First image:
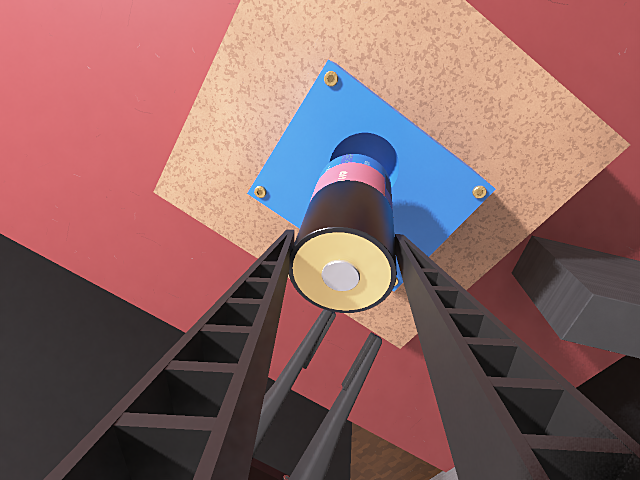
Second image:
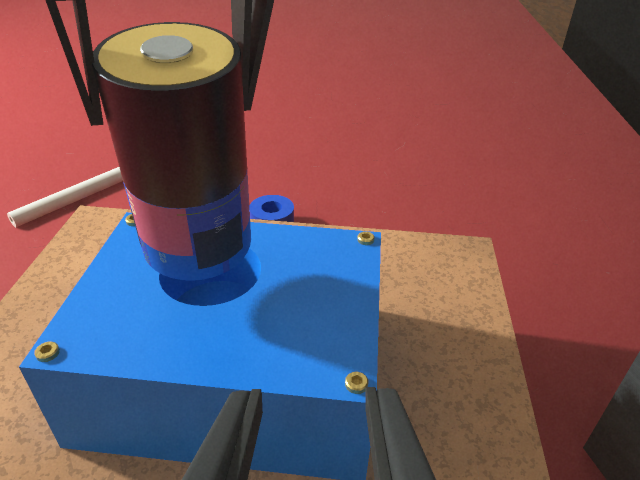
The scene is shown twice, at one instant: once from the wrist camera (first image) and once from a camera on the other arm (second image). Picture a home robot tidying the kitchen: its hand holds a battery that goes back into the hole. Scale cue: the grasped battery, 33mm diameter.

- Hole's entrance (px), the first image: [363, 168]
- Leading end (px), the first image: [353, 189]
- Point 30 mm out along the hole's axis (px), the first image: [363, 186]
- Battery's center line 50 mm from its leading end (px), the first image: [344, 253]
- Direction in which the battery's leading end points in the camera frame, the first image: [0.15, -0.54, 0.83]
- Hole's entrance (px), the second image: [210, 270]
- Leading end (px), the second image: [197, 240]
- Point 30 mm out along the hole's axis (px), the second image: [200, 195]
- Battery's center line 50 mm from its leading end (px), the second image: [174, 95]
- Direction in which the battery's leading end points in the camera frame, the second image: [-0.05, 0.70, 0.71]
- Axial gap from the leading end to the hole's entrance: 17.7 mm
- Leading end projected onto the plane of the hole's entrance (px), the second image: [204, 282]
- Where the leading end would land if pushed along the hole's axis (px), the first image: [354, 178]
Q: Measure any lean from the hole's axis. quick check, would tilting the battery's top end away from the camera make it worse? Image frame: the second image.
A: no
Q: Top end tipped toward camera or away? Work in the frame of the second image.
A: toward
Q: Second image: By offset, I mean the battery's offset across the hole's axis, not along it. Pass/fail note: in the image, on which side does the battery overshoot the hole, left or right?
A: Left
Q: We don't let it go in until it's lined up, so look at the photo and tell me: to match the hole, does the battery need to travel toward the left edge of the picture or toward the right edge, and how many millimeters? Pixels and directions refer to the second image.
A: Toward the right edge, 2.7 mm
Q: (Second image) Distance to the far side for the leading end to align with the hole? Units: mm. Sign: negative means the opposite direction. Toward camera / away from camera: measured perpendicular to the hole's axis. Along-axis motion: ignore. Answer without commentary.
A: 5.9
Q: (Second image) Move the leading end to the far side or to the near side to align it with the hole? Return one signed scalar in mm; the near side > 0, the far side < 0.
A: -5.9
